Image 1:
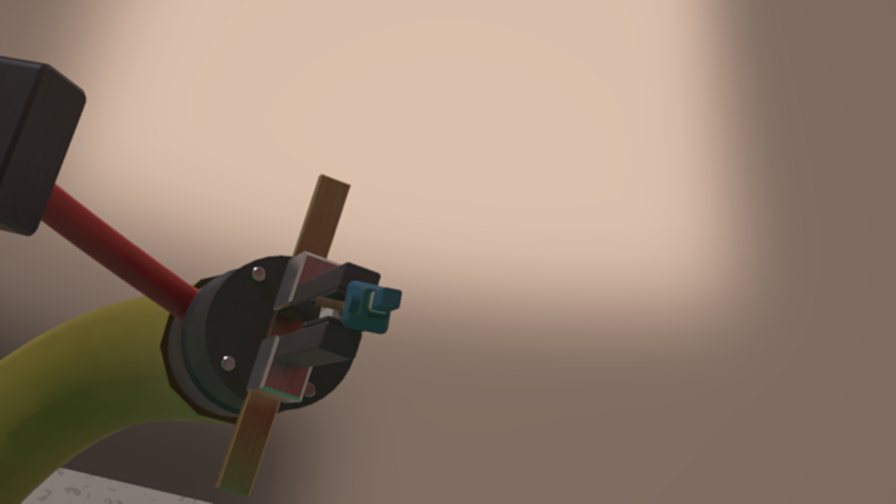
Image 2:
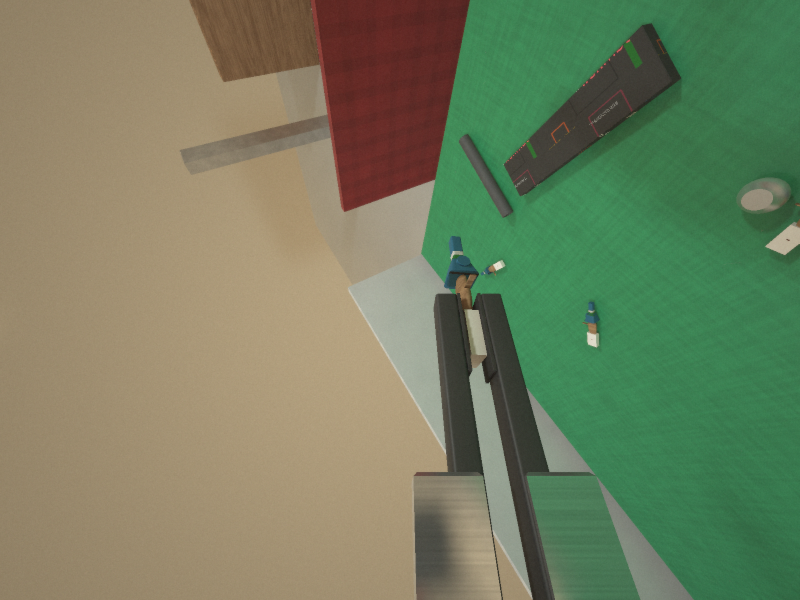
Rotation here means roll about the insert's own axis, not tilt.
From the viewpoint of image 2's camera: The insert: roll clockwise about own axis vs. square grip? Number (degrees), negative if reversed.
7
